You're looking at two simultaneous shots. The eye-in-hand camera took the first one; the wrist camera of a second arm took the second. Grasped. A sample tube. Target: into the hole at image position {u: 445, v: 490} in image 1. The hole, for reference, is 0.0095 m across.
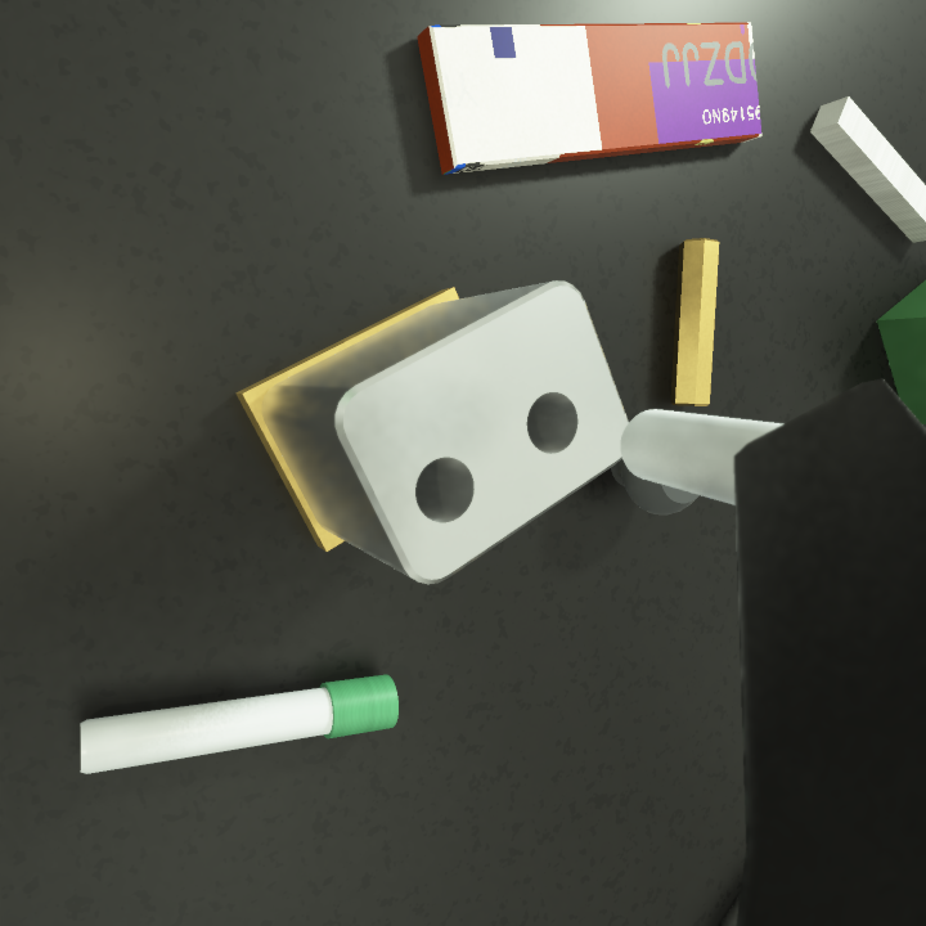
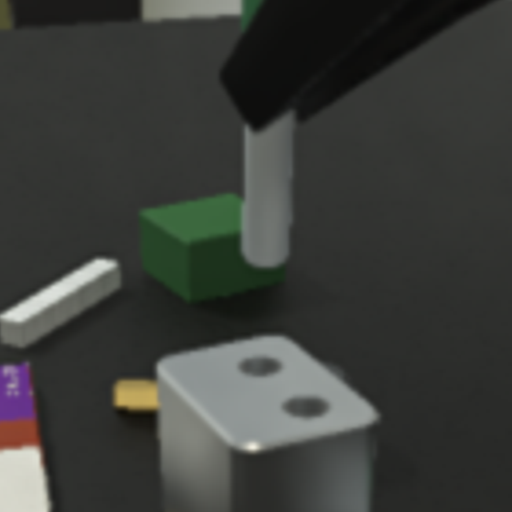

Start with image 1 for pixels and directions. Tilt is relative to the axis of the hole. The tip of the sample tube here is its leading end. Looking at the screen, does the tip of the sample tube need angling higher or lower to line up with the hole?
Lower

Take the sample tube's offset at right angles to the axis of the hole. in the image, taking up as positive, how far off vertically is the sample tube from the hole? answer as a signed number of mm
+11.1 mm

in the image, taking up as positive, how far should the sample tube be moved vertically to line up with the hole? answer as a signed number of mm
-11.1 mm

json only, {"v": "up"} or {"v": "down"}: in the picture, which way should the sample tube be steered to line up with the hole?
{"v": "down"}

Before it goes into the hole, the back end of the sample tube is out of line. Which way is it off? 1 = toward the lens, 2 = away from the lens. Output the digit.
1

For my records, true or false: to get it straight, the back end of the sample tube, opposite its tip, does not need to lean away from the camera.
False

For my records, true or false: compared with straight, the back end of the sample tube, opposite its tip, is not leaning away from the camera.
True

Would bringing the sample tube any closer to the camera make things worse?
No

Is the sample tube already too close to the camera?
No
